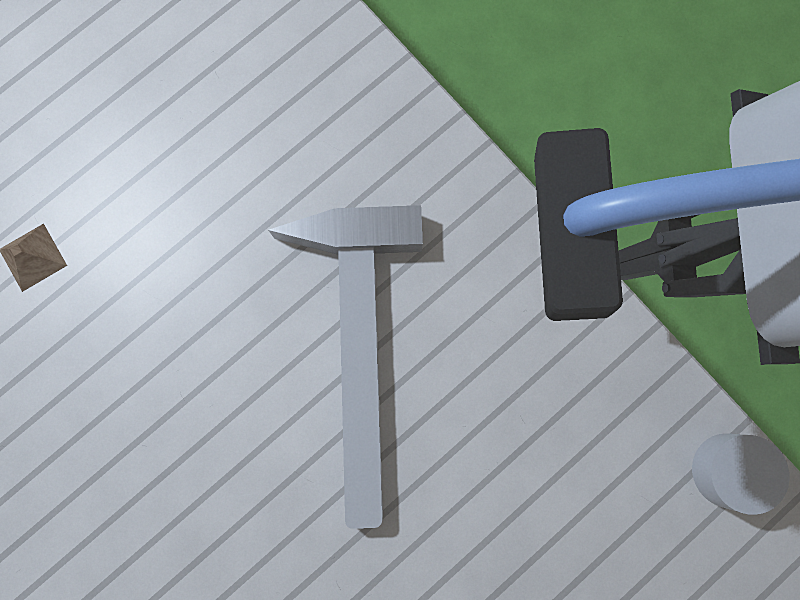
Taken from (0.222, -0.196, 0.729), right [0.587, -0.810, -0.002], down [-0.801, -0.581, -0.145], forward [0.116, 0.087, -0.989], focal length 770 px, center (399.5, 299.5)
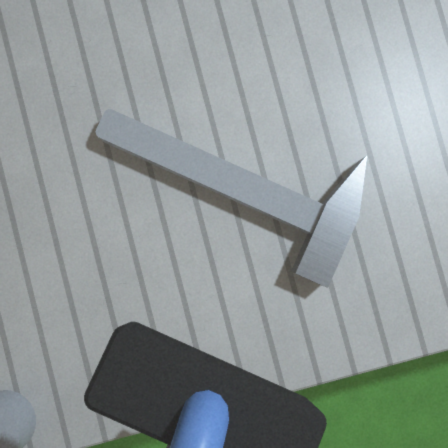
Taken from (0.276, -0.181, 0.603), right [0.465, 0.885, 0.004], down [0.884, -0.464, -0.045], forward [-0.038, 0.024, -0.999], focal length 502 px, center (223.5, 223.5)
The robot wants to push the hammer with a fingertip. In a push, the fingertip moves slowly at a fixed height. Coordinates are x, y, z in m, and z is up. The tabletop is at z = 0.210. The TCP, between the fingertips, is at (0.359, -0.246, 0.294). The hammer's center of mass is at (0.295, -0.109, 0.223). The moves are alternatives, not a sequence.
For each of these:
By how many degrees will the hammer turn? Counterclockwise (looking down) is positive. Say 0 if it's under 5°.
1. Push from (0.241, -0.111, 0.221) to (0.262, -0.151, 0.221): 36
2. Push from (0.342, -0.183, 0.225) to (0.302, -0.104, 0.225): 12
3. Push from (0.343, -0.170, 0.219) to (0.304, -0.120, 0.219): 0
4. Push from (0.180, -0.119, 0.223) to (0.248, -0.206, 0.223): 38
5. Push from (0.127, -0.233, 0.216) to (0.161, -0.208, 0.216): 0
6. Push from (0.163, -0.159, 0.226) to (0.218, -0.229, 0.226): 28
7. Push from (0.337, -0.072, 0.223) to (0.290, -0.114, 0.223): 0
